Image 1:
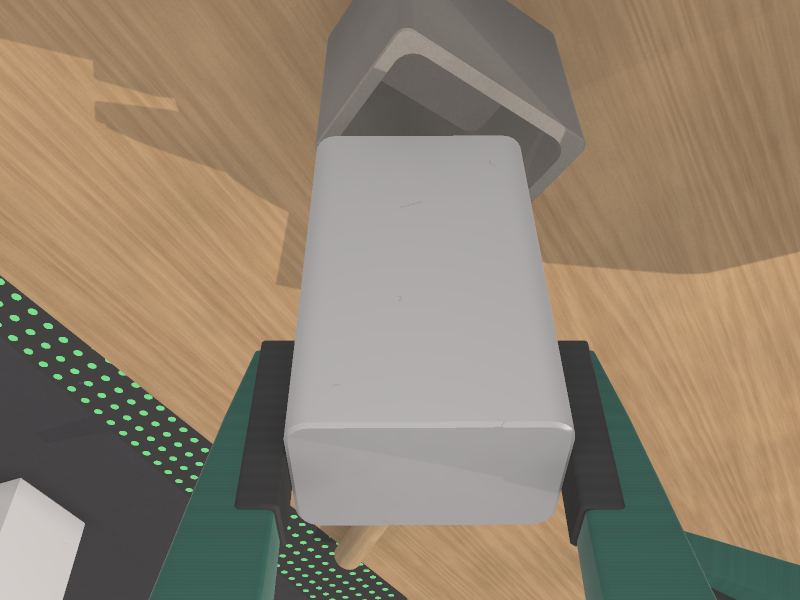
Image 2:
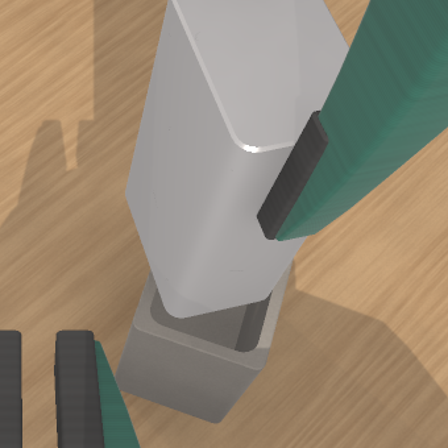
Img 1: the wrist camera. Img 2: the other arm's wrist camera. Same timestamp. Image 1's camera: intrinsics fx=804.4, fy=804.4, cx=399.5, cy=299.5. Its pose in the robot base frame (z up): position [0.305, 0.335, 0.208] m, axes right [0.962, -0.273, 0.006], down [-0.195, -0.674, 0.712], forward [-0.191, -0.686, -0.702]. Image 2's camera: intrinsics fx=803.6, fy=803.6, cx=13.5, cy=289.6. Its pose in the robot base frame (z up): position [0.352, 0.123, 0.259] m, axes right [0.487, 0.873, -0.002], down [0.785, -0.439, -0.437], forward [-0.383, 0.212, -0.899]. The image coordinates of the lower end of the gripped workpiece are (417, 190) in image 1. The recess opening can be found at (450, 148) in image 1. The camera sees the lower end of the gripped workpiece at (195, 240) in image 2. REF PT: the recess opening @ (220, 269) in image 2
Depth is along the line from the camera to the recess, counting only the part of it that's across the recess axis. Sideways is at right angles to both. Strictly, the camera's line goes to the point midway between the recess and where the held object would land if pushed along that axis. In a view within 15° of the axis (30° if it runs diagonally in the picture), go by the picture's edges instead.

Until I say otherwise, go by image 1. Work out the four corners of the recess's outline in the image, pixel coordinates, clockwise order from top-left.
(407, 45), (569, 147), (485, 232), (330, 148)

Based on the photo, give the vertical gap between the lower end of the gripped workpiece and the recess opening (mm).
7 mm

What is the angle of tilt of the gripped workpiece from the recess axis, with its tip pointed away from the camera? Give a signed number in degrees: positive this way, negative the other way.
0.0

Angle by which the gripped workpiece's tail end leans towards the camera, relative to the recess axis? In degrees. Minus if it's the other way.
0.0

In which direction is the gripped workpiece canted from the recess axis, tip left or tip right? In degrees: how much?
0.0°

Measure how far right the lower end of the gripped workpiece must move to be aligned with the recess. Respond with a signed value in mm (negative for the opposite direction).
8

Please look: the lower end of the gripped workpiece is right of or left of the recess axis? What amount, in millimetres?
Left, 8 mm

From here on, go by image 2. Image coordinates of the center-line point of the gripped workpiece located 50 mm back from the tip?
(238, 132)

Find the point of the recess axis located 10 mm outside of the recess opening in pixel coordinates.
(228, 253)

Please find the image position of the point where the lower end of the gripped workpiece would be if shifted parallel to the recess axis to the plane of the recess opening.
(190, 252)

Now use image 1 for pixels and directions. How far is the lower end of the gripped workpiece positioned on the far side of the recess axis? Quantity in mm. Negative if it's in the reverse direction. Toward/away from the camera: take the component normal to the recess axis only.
6

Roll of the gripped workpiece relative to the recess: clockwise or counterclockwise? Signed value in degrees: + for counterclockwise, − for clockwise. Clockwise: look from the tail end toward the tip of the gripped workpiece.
34.3

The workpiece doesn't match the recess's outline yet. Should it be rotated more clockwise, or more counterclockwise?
It should be rotated more clockwise.

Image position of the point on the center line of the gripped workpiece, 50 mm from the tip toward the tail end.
(423, 353)

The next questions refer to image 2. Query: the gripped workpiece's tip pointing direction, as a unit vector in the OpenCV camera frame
[0.00, 0.44, 0.90]

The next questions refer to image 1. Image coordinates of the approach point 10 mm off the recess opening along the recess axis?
(452, 174)

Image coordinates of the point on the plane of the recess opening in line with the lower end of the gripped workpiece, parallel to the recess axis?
(417, 171)

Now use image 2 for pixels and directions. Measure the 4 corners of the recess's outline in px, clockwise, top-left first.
(189, 191), (290, 222), (254, 357), (145, 320)

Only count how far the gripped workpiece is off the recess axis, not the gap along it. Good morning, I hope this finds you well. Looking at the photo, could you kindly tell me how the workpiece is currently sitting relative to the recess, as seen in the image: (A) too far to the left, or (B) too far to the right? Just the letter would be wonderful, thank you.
A
